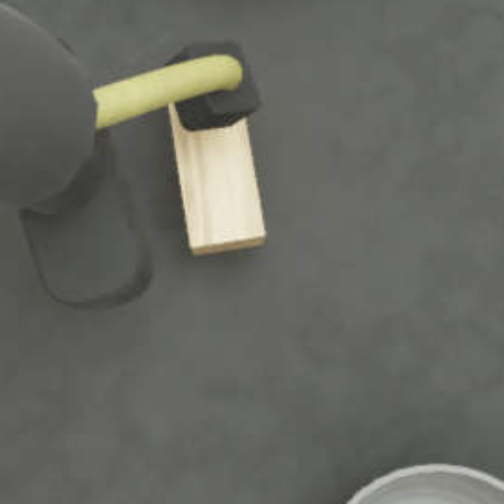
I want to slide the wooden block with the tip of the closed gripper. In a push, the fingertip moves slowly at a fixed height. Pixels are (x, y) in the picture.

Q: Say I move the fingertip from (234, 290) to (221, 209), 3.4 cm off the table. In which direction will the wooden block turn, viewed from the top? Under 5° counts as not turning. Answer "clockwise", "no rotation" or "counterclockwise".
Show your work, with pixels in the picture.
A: In the picture, it goes mostly up.
The center of mass is at (213, 158). Projected to the push's height, it's at (213, 153).
The push's line passes through the center of mass.
Pushing up, through the center of mass, slides it with almost no turn.
Answer: no rotation
